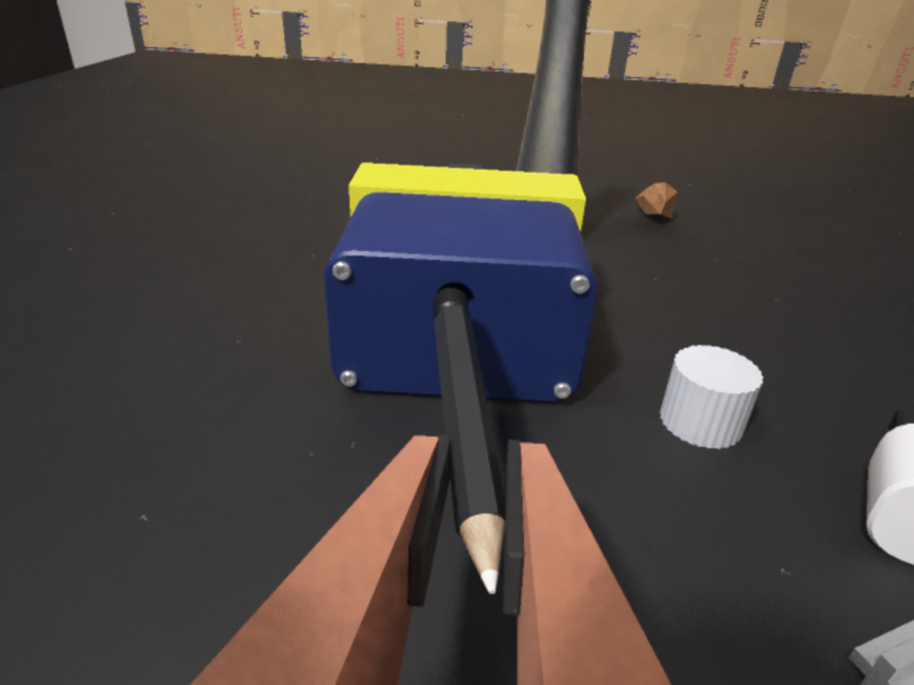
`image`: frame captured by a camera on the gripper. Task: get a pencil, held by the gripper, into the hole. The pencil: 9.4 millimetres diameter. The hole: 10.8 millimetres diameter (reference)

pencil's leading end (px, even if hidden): (449, 301)
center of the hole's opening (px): (454, 299)
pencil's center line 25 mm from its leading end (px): (458, 358)
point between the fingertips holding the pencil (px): (478, 459)
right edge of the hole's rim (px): (474, 301)
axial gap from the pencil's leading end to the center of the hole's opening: 8 mm
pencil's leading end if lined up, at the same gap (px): (453, 313)
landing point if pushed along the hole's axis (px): (451, 287)
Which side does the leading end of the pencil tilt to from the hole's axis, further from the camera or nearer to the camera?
nearer
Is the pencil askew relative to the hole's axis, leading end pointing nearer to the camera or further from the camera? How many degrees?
nearer, 2 degrees
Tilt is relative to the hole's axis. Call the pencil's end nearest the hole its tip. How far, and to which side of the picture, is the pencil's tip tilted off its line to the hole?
8° to the left
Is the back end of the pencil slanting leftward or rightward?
It slants rightward.
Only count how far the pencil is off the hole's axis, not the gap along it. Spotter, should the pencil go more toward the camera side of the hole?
No
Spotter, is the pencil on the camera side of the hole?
Yes
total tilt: 8 degrees
